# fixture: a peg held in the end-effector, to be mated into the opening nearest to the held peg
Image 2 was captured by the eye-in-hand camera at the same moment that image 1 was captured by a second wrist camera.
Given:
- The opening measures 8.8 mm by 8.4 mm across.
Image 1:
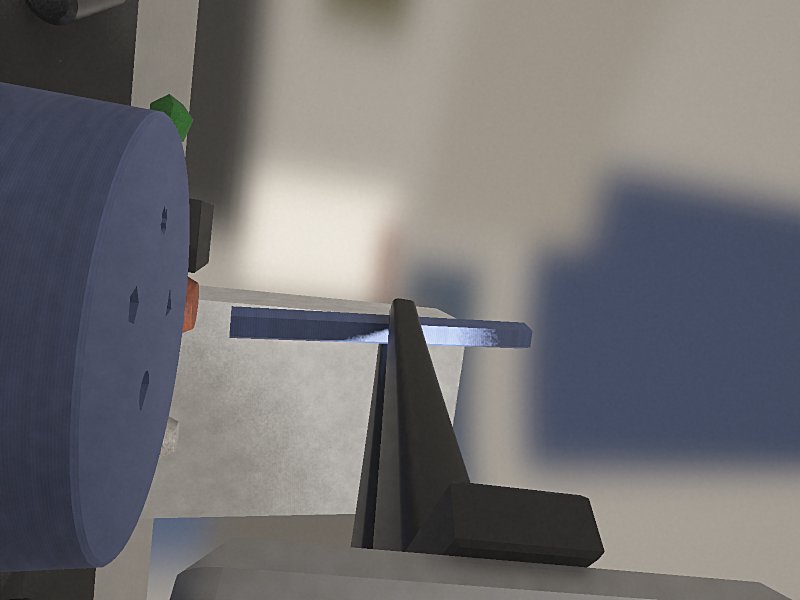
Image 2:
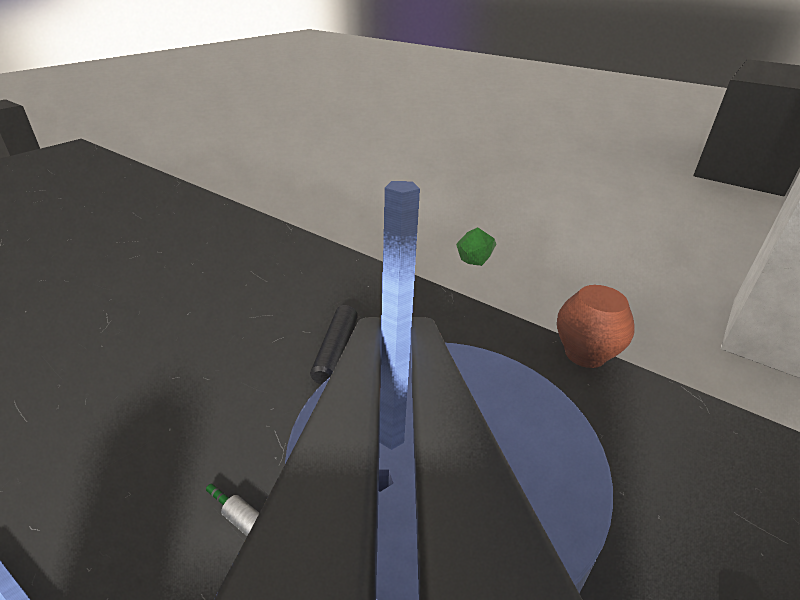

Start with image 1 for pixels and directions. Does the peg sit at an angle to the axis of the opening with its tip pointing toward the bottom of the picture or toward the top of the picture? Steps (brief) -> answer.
Tip at (230, 323)
50 mm back along its center line: (424, 332)
If it were straight, that would be at (428, 338)
The difference has a component of 6.5 px toward the top of the picture
At about 3.74 px/mm, that's 6.5 / 3.74 = 1.7 mm
Its rear end leans asin(1.7 / 50) = 2° that way, so its tip points toward the bottom of the picture
=> down
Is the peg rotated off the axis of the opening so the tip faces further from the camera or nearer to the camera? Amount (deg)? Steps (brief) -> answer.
Tip at (230, 323)
50 mm back along its center line: (424, 332)
If it were straight, that would be at (428, 338)
The difference has a component of 3.4 px further from the camera
At about 1.25 px/mm, that's 3.4 / 1.25 = 2.7 mm
Its rear end leans asin(2.7 / 50) = 3° that way, so its tip points nearer to the camera
=> nearer, 3 degrees
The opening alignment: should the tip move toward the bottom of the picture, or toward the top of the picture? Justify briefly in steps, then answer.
Tip at (230, 323), opening at (133, 306)
Gap along the axis ≈ 20.5 mm
Pushed straight in, it lands at (135, 315)
Its miss has a component of 9.5 px toward the bottom of the picture
Scale that way ≈ 4.48 px/mm
Offset = 9.5 / 4.48 = 2.1 mm
=> up
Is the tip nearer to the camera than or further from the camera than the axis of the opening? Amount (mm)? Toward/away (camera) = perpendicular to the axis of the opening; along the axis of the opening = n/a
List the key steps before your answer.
Image 1: tip at (230, 323), opening at (133, 306)
Image 2: tip at (391, 439), opening at (380, 479)
Let g be the gap along the axis, d the offset away from image 1's camera, and s the offset downward in image 1
s ≈ 2.1 mm
In image 1 it looks 20.6 mm out along the axis: 0.98 g + 0.21 d = 20.6
In image 2 it looks 3.4 mm across the axis (right is positive): 0.75 d + 0.66 s = 3.4
Solving: g = 20.4 mm, d = 2.7 mm
=> further, 2.7 mm
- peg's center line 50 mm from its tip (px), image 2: (397, 304)
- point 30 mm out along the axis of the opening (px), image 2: (380, 419)
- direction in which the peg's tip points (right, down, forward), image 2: [-0.04, 0.85, 0.53]
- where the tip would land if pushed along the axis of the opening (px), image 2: (390, 478)
